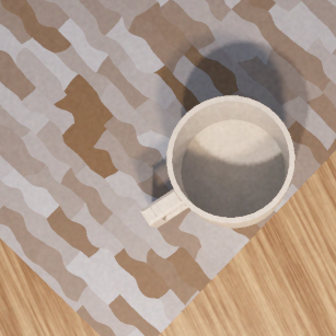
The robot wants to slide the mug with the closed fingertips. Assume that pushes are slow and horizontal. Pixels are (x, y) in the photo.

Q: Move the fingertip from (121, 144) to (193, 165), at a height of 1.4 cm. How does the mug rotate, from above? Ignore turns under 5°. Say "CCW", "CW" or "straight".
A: straight
